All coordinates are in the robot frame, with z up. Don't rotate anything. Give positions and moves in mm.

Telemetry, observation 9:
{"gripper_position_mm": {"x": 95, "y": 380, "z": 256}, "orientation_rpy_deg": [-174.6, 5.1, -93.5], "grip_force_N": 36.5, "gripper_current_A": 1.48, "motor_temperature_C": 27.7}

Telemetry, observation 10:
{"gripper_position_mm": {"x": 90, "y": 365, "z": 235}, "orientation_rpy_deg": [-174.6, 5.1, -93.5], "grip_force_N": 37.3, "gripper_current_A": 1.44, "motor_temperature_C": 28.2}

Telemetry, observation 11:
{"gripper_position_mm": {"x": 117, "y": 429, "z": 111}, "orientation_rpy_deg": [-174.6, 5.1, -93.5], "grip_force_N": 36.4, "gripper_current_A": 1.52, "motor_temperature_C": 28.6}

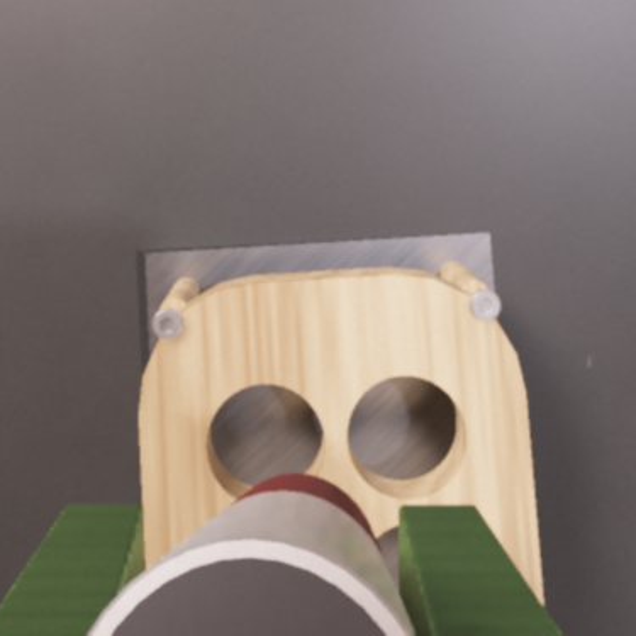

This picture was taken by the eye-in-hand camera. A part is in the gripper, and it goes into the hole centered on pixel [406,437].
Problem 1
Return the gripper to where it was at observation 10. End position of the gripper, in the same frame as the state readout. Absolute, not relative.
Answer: {"x": 90, "y": 365, "z": 235}
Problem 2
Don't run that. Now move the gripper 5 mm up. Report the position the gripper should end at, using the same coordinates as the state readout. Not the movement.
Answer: {"x": 117, "y": 429, "z": 116}
